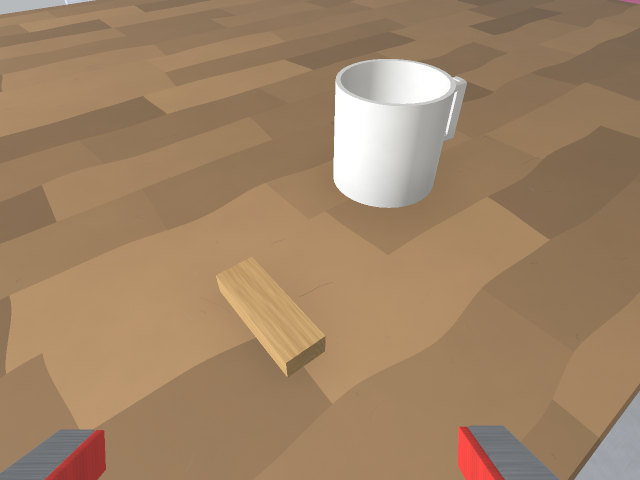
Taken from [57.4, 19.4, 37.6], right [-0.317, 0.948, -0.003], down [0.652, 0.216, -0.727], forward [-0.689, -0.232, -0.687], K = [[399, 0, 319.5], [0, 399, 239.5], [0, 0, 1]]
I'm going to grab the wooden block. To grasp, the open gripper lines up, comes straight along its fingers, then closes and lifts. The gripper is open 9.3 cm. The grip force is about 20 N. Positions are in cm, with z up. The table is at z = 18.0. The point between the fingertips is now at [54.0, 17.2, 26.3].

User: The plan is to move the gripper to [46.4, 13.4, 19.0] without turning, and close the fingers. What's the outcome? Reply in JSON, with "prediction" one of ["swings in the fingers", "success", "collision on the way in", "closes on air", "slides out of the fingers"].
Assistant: {"prediction": "success"}

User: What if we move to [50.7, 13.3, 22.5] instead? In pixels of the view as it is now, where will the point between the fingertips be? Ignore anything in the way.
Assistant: [230, 366]

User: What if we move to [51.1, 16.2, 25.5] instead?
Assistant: [289, 356]
